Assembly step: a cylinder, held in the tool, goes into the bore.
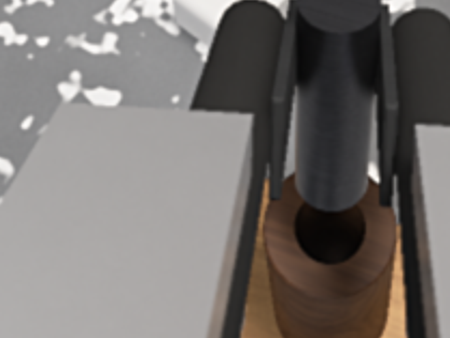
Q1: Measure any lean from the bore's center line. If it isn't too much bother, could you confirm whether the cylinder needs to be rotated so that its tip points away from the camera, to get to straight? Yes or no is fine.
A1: Yes

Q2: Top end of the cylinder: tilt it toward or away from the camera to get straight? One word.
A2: toward

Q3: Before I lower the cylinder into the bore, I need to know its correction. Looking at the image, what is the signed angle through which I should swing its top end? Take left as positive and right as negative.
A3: 2°
